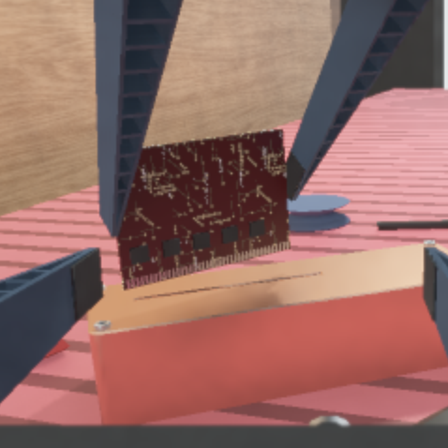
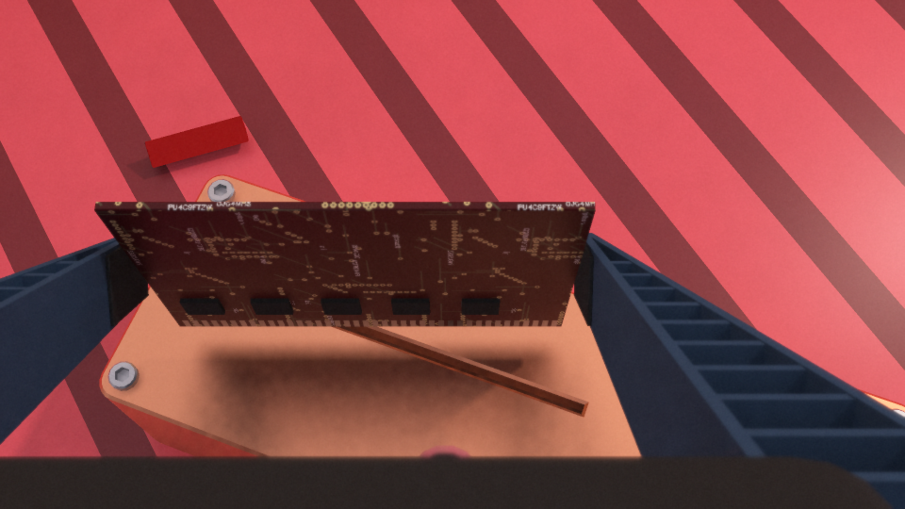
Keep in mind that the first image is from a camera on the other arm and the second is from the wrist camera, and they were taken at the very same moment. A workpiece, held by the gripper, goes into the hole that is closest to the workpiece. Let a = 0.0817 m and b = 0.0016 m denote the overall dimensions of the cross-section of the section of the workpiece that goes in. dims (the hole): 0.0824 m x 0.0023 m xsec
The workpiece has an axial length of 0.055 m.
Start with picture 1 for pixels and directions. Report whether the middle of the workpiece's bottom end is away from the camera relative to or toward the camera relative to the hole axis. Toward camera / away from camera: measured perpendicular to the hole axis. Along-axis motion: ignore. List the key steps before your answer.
Picture 1: leading end at (212, 268), hole at (231, 285)
Picture 2: leading end at (370, 323), hole at (406, 345)
Let g be the gap along the axis, d the offset away from picture 1's camera, and s the offset to the right in picture 1
s ≈ -7.2 mm
In picture 1 it looks 8.3 mm out along the axis: 0.95 g + 0.31 d = 8.3
In picture 2 it looks 5.7 mm out along the axis: 0.33 g + 0.75 d - 0.58 s = 5.7
Solving: g = 9.4 mm, d = -2.1 mm
Answer: toward

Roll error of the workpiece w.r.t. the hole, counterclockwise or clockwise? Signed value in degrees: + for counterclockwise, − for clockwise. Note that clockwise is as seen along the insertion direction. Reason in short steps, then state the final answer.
Across its leading end, its midline runs from (128, 289) to (286, 249)
Matched to the hole, that would run from (119, 280) to (299, 256)
So it's rolled about 20° counterclockwise
Answer: 20
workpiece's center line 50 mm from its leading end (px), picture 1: (202, 152)
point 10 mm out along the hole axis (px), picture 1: (229, 264)
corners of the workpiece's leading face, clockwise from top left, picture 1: (127, 288), (285, 249), (287, 250), (128, 289)
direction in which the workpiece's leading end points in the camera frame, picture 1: [0.04, 0.96, 0.29]
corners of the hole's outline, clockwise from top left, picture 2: (246, 283), (579, 401), (576, 411), (242, 291)
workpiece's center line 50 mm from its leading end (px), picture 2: (348, 220)
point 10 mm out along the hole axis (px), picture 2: (404, 330)
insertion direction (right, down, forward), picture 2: [0.00, 0.41, 0.91]
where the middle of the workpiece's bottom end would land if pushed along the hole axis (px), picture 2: (374, 338)
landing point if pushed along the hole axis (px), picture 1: (214, 288)
